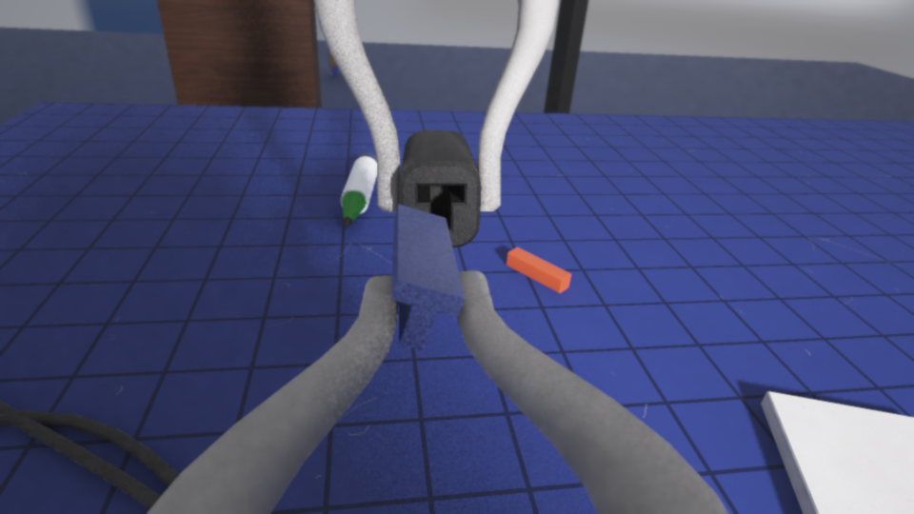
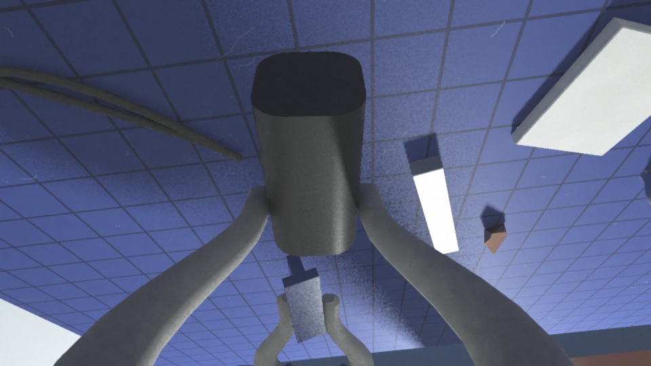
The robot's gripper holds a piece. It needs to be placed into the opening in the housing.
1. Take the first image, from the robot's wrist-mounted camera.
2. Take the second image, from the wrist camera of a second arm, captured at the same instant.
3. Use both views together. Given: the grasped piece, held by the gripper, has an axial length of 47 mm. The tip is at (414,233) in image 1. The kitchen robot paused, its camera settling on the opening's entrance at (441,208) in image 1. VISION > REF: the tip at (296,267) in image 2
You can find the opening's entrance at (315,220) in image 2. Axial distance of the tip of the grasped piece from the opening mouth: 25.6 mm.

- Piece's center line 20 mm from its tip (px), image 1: (417,262)
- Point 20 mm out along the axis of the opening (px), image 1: (442,230)
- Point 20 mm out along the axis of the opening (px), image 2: (317,255)
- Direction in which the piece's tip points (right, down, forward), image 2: [-0.05, -0.71, -0.70]
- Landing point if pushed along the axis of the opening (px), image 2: (292,224)
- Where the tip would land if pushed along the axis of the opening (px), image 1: (416,203)
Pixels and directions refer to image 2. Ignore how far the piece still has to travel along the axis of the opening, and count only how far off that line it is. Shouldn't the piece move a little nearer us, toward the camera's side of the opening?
No
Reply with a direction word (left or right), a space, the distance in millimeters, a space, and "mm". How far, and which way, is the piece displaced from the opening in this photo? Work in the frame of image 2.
left 7.8 mm
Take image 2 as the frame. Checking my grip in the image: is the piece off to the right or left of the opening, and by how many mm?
Left, 7.8 mm
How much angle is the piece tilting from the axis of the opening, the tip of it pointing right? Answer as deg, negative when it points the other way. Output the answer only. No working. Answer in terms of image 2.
-2
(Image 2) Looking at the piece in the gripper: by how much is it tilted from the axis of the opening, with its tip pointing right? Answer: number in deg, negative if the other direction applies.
-2
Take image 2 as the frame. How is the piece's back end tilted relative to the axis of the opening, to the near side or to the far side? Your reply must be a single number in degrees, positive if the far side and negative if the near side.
-1
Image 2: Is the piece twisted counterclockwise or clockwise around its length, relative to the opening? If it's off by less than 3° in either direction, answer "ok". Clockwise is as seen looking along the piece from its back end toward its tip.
Clockwise
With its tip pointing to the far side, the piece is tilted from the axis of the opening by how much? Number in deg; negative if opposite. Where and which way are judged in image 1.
1
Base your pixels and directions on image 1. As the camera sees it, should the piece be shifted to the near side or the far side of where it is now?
the far side
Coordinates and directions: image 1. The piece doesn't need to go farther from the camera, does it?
Yes, it does.
